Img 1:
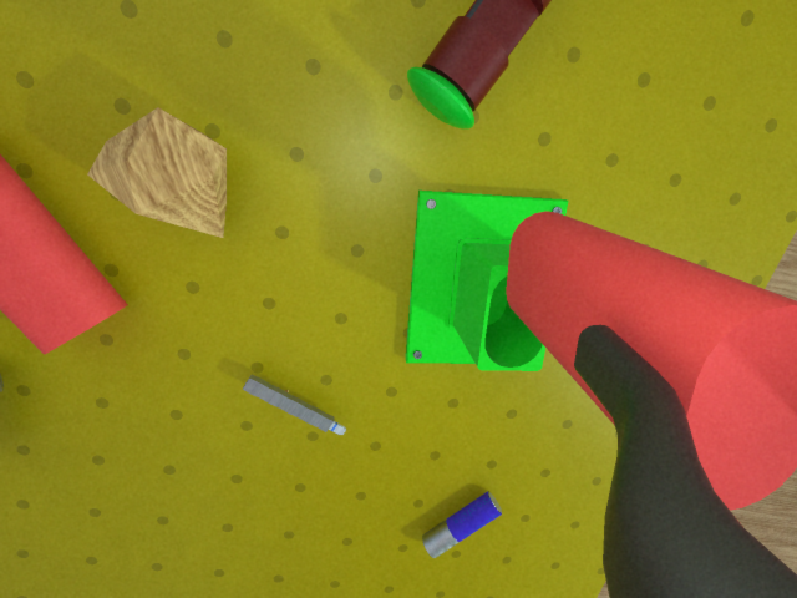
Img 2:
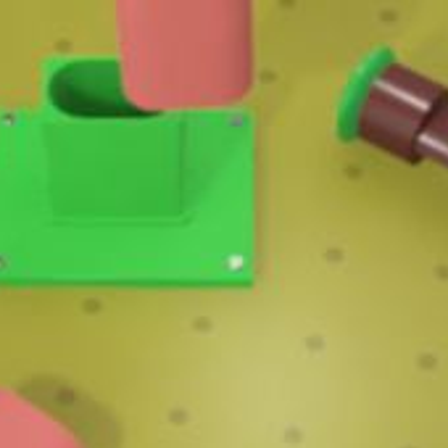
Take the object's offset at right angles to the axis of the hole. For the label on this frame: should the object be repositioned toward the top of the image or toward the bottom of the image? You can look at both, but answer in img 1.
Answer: Bottom

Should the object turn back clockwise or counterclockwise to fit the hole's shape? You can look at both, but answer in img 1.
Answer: clockwise

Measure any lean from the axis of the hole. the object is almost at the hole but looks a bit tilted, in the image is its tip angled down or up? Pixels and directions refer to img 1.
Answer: its tip is angled up.

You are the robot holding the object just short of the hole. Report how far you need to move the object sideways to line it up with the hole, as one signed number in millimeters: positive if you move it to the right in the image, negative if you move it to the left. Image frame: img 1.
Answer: -3.8 mm

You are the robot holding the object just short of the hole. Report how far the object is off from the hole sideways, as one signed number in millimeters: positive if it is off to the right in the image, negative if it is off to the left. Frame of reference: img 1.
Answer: +3.8 mm

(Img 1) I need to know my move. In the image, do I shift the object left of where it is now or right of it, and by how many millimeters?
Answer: Left of it, 3.8 mm
